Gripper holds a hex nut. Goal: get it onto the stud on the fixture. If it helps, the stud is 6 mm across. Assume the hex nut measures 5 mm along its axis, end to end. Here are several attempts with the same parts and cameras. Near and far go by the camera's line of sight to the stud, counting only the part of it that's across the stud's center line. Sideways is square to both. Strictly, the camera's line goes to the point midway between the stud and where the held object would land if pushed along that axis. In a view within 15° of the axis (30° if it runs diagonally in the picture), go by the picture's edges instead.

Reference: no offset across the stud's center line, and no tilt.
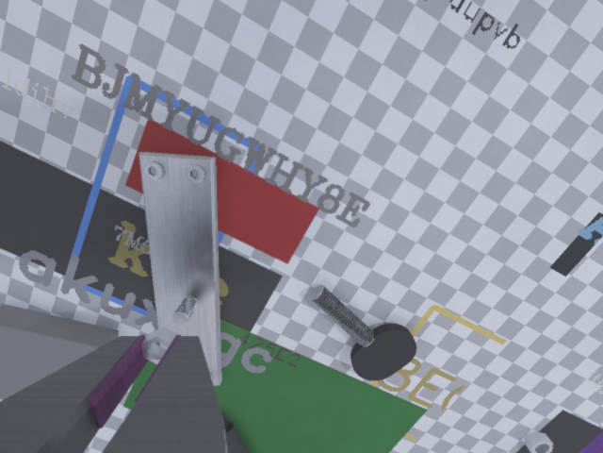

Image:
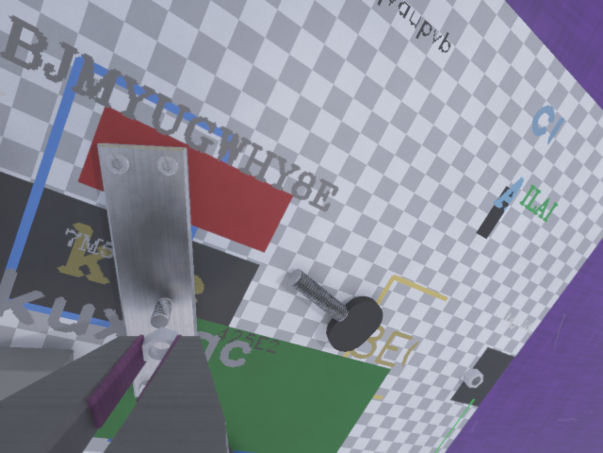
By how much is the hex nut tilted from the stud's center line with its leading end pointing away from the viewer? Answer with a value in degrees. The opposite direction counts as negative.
0.0
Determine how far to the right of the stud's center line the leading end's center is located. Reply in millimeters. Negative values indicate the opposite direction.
2.8
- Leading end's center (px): (163, 340)
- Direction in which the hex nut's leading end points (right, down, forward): [-0.26, -0.32, 0.91]

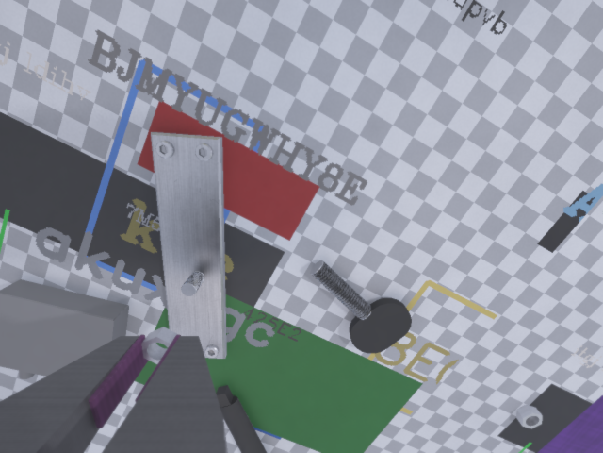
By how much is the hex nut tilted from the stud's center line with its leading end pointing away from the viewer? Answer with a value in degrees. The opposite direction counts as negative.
0.0
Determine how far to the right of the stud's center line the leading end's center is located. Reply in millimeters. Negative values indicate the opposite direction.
3.5
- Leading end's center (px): (165, 340)
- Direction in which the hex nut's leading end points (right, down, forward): [0.00, -0.32, 0.95]

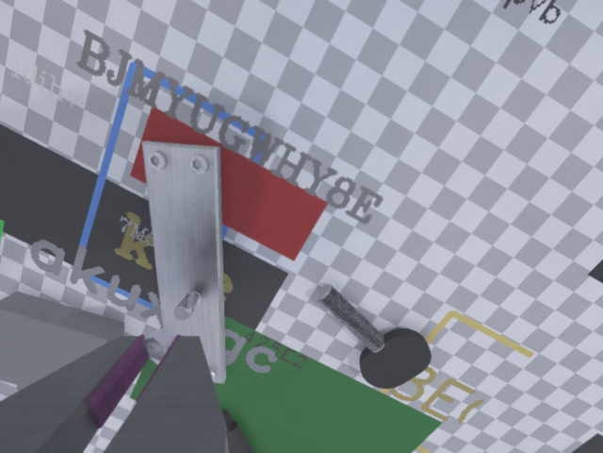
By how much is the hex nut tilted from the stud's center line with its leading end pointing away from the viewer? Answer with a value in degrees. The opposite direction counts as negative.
-10.0
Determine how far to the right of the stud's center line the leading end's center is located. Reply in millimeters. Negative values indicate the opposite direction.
1.8
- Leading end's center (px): (167, 340)
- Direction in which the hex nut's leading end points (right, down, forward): [0.31, -0.34, 0.89]

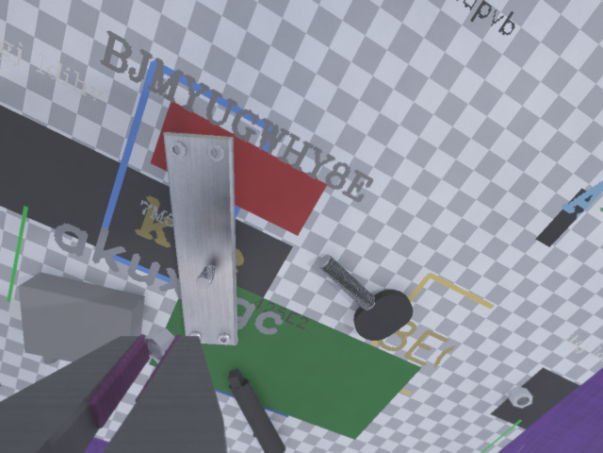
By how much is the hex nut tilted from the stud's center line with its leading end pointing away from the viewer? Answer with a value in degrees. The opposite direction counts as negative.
-17.2
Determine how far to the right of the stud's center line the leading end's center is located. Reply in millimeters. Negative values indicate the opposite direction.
0.0
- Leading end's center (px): (168, 340)
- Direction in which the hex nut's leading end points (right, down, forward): [0.46, -0.37, 0.81]
